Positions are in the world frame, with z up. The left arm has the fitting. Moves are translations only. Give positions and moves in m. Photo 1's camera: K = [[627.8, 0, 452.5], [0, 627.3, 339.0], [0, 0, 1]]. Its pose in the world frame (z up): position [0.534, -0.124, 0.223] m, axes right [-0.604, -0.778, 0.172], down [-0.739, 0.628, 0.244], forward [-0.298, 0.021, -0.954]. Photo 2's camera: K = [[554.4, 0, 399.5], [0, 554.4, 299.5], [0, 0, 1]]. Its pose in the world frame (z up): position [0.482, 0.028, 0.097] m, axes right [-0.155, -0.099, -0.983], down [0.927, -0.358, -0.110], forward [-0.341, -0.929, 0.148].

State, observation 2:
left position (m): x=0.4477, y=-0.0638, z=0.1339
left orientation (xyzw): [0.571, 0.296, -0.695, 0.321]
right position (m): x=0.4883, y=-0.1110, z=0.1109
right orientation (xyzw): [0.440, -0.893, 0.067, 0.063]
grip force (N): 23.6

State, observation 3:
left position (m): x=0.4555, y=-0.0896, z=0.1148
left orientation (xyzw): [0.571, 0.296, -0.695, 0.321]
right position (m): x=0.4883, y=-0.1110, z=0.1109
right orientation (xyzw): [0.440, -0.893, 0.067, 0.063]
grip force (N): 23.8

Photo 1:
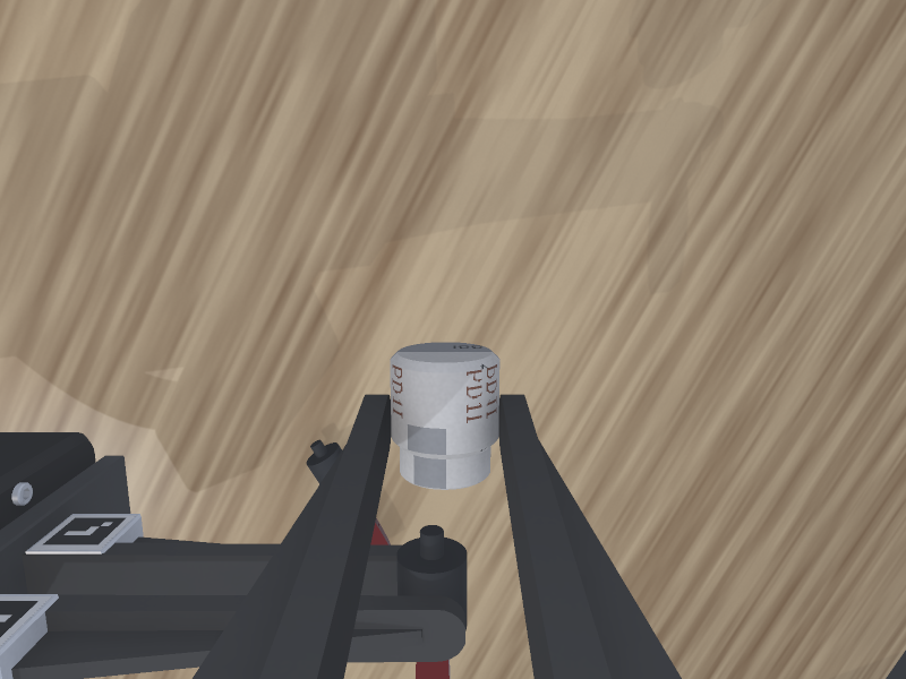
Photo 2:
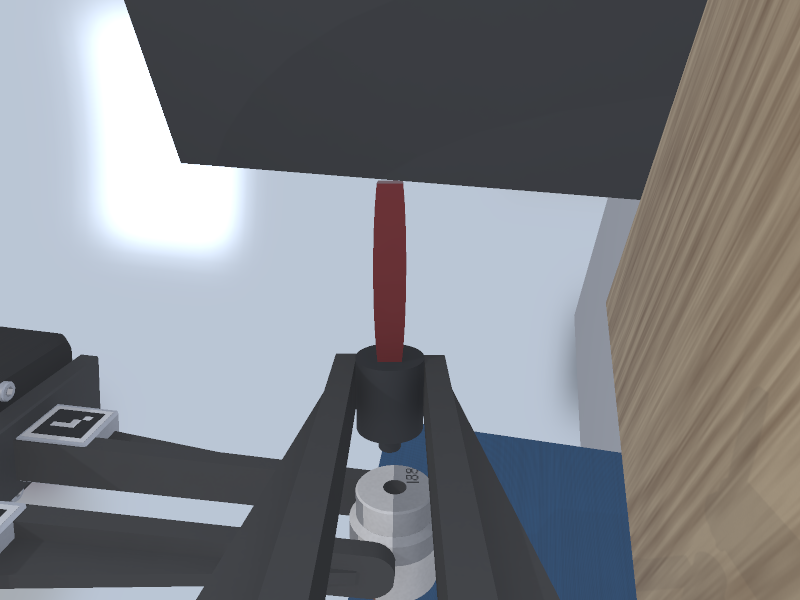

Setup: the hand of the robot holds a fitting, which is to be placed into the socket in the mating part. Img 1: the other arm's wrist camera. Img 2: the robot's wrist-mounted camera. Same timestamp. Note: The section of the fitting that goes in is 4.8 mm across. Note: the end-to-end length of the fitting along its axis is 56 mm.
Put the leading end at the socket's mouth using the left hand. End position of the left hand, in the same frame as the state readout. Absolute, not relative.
x=0.4631, y=-0.0992, z=0.1135
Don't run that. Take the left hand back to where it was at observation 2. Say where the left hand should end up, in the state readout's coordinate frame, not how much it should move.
x=0.4477, y=-0.0638, z=0.1339
